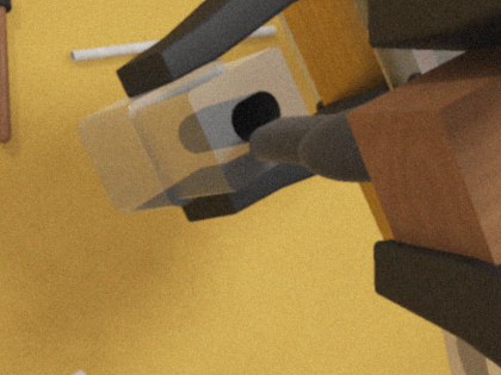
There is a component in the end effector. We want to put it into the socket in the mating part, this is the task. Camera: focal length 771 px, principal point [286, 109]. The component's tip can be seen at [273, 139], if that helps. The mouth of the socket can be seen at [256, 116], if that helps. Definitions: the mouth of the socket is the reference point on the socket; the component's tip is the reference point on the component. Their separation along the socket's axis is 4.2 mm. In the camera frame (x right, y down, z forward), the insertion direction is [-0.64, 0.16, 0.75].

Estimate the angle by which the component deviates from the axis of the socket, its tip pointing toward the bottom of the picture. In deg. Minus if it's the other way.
-5

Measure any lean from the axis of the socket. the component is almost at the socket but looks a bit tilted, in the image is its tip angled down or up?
its tip is angled up.

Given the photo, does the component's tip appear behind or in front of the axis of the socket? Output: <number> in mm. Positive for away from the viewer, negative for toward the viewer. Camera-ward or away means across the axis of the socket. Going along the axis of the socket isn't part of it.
-1

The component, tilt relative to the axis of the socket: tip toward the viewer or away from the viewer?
Away

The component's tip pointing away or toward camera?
away

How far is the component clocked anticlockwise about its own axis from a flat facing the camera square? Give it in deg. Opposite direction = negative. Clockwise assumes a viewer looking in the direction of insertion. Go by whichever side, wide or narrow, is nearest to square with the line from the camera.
25

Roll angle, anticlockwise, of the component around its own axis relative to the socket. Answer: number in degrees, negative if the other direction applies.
-2

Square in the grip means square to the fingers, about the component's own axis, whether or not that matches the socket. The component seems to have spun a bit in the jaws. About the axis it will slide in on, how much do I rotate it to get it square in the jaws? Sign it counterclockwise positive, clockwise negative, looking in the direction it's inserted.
-23°

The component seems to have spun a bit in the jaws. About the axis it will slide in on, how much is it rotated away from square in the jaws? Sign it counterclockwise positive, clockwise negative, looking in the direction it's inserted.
23°
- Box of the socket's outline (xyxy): [231, 90, 280, 141]
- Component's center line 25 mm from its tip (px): [348, 139]
